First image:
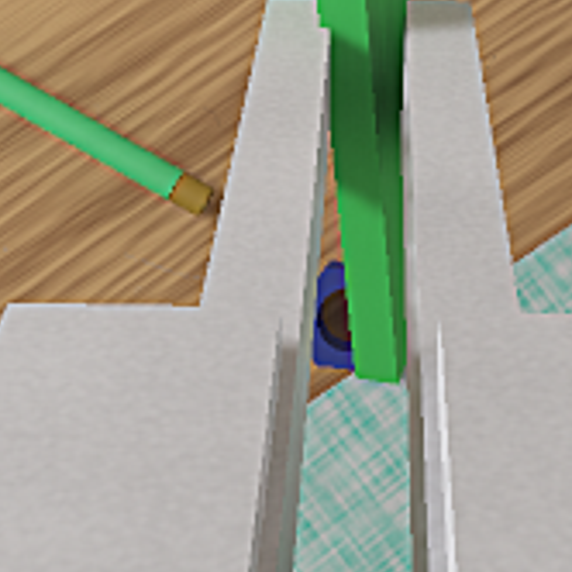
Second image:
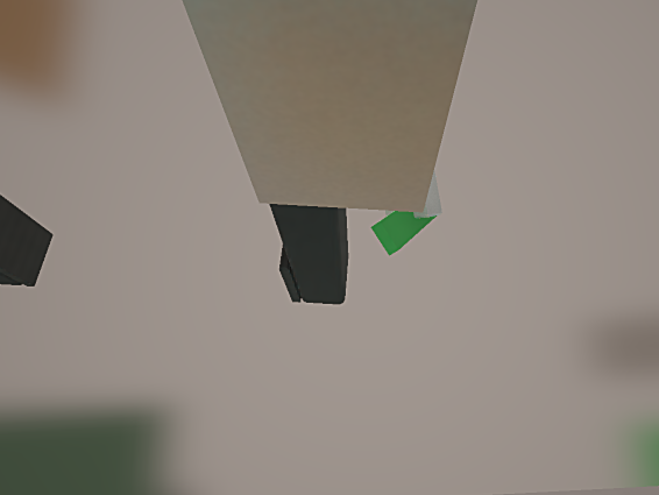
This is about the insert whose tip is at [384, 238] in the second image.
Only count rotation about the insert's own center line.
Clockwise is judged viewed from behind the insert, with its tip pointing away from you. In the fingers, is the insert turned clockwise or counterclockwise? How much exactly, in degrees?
17° clockwise
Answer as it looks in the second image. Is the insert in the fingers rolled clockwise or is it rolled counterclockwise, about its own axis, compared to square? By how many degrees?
17° counterclockwise
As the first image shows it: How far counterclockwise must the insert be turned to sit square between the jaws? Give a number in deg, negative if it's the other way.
17
